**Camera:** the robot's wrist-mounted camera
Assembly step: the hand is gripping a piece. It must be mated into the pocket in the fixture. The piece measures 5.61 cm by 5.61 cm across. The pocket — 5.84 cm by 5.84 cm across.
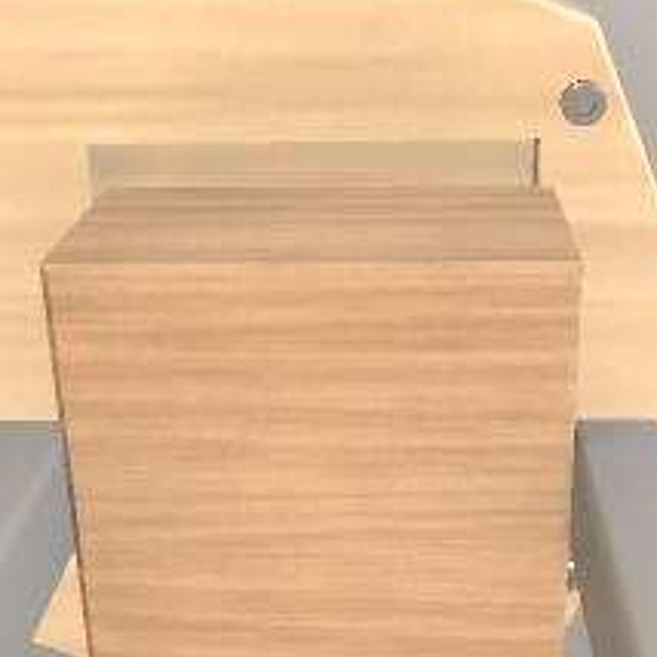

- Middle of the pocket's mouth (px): (320, 351)
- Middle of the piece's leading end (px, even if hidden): (335, 387)
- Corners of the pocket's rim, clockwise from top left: (86, 144), (539, 138), (527, 534), (129, 536)
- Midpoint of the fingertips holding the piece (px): (323, 474)
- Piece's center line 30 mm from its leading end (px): (319, 496)
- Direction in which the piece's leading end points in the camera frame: [0.02, -0.38, 0.92]
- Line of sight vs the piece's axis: 24°
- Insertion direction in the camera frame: [0.02, -0.38, 0.92]
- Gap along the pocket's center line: 4.9 mm
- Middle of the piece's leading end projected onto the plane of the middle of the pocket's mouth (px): (337, 373)
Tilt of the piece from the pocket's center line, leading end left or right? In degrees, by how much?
0°
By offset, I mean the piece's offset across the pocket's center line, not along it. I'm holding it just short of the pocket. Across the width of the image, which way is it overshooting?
To the right.
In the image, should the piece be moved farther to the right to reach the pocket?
No
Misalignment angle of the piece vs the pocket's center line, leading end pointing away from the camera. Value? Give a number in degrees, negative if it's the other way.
0
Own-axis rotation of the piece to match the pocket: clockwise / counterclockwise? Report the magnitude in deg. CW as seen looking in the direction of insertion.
0°
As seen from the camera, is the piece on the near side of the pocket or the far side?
far
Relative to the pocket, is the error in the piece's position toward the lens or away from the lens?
Away from the lens
